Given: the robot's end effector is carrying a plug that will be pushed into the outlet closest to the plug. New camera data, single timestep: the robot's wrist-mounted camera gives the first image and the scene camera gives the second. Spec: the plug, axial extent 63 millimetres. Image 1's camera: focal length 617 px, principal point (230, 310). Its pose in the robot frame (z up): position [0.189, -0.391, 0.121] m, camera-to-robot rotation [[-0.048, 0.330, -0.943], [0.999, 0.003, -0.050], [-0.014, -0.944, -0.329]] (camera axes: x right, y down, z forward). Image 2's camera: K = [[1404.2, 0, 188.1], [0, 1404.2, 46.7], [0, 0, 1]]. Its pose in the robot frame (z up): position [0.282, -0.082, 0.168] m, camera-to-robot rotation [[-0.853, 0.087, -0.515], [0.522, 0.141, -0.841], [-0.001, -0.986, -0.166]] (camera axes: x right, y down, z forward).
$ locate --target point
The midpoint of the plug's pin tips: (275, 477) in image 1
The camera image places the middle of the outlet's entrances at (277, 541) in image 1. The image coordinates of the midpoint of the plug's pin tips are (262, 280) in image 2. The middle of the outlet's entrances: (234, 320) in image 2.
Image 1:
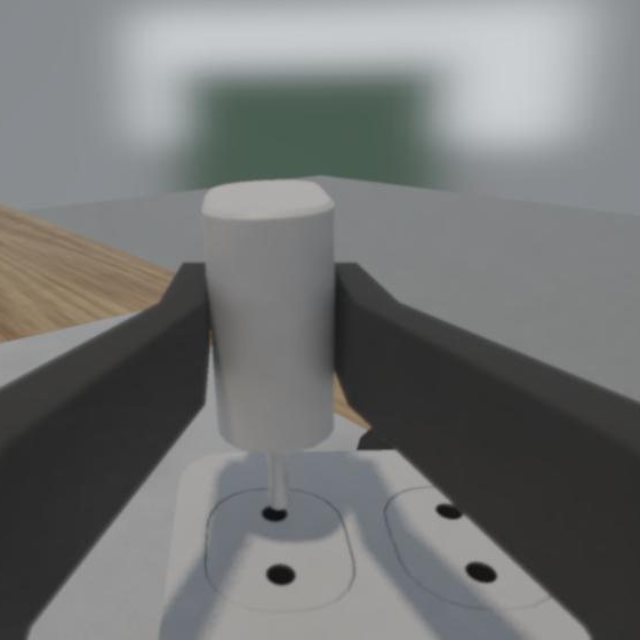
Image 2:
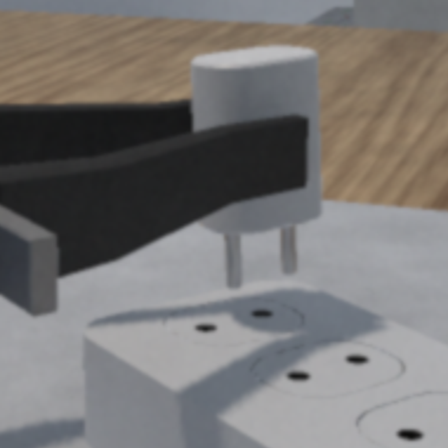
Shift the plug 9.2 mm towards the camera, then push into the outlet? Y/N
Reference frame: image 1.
No. Swing the plug's top 2° right, pivoting on its tip. Then make that move, and push it straight in.
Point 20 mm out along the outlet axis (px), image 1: (278, 460)
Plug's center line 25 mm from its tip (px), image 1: (272, 375)
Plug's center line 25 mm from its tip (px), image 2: (259, 191)
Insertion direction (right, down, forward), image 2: [0.00, 0.99, 0.17]
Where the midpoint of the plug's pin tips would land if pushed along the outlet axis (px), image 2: (261, 314)
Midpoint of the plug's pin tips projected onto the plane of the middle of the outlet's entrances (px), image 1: (275, 514)
